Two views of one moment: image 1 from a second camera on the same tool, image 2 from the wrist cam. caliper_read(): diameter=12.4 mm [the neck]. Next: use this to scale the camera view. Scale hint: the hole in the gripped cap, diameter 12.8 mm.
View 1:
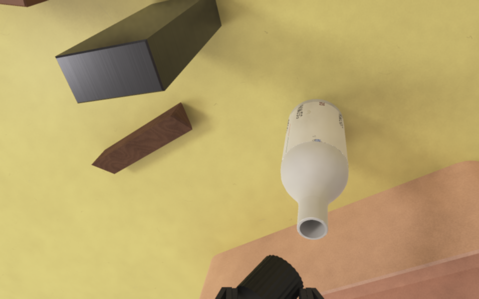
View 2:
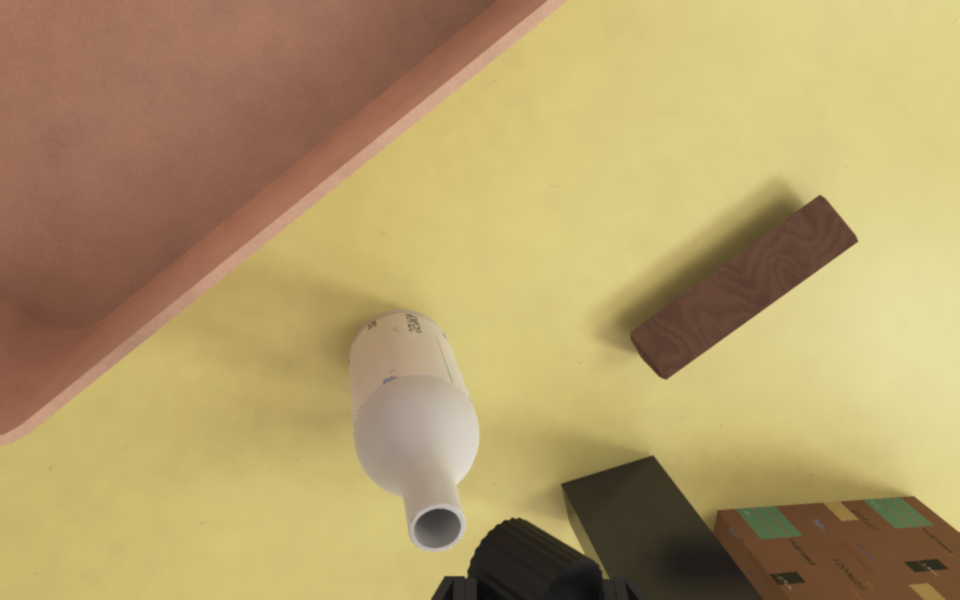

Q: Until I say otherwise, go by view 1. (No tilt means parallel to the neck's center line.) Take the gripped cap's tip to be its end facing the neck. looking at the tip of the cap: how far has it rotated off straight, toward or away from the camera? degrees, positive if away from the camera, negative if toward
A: -2°
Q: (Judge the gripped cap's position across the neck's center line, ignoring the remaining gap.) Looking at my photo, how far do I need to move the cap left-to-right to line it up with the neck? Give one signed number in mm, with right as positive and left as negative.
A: +9.9 mm
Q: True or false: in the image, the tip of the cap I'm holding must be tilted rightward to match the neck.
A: False
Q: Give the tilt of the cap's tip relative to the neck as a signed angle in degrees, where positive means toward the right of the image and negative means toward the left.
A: +31°
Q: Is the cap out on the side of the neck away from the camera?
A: Yes
